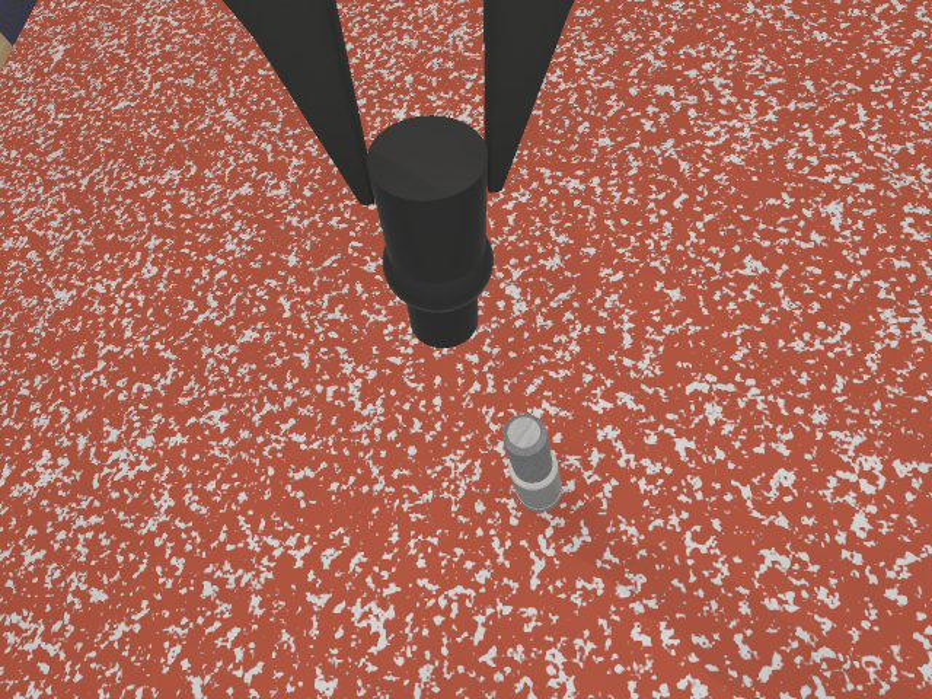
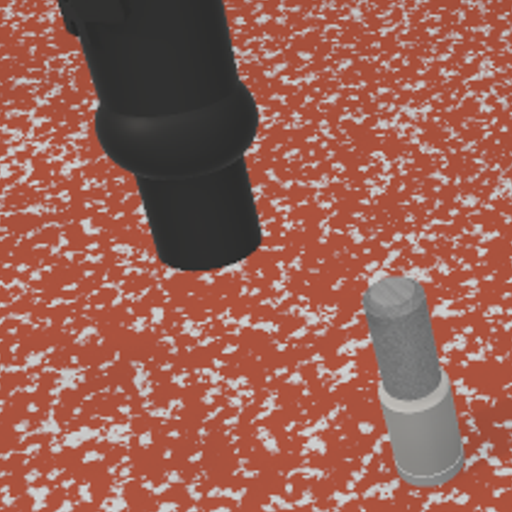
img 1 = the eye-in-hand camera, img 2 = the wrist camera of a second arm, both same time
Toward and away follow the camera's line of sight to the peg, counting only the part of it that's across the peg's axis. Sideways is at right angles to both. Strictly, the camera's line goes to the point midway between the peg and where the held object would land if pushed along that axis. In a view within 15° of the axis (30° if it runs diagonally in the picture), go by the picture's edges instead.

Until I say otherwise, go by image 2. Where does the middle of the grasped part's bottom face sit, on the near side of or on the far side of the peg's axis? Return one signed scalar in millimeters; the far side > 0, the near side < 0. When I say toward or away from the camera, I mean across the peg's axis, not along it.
-2.7

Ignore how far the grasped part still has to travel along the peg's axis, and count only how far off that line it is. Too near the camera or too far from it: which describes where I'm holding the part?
Too near the camera.

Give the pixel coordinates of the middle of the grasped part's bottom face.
(210, 245)

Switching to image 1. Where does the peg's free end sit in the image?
(523, 432)

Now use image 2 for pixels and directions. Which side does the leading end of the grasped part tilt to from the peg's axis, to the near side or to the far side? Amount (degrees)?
Near side, 8 degrees

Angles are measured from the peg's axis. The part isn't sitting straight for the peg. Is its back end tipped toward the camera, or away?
Away

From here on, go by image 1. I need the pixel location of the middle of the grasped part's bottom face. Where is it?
(444, 319)

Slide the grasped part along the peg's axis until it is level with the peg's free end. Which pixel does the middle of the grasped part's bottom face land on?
(460, 361)

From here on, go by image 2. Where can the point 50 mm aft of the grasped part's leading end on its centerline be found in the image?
(150, 11)

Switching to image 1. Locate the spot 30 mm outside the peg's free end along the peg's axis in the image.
(512, 391)

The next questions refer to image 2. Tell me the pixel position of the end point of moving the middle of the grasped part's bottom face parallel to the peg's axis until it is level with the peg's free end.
(243, 337)

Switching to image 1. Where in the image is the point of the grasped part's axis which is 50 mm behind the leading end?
(431, 201)

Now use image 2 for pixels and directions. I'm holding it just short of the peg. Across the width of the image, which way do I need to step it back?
To the right.

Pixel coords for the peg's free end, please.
(392, 290)

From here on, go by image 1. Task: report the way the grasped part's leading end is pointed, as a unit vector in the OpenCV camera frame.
[0.03, 0.51, 0.86]

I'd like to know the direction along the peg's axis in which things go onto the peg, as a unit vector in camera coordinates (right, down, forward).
[0.18, 0.48, 0.86]

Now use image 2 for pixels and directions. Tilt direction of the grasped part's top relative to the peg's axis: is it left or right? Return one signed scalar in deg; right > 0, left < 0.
3

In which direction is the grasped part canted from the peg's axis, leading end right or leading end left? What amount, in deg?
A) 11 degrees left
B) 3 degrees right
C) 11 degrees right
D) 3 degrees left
D

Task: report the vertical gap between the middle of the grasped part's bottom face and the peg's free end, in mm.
26.7 mm

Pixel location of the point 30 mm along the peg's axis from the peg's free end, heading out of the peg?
(368, 187)
